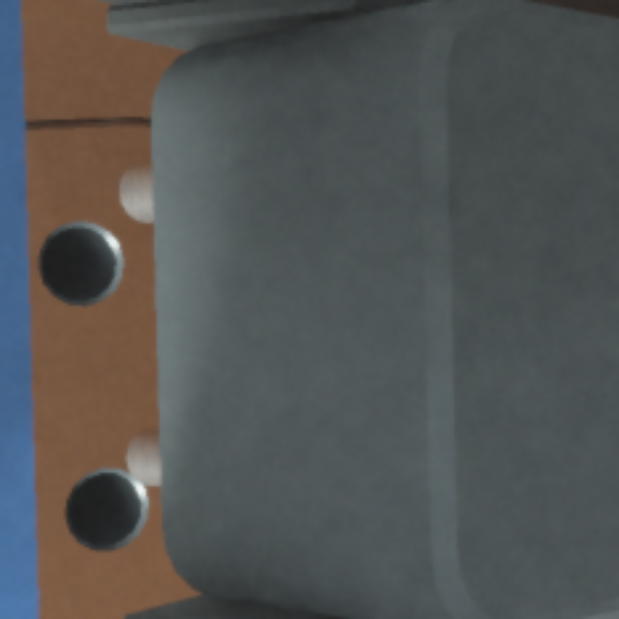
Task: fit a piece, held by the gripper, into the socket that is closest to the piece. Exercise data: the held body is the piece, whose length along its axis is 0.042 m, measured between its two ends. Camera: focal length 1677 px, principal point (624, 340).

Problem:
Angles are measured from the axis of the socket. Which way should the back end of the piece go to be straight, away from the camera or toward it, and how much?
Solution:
Toward the camera, 15 degrees.

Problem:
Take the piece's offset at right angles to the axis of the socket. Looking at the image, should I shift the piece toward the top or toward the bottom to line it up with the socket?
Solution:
Shift it toward the bottom of the image.

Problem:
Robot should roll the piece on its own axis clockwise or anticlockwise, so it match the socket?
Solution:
anticlockwise

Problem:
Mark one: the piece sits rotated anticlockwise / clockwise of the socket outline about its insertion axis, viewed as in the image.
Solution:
clockwise

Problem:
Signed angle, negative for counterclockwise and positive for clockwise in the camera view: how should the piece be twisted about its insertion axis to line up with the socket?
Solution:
-5°

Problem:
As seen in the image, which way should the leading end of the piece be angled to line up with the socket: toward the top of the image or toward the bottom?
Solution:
top

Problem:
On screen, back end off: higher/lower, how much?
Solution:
Higher, 3°
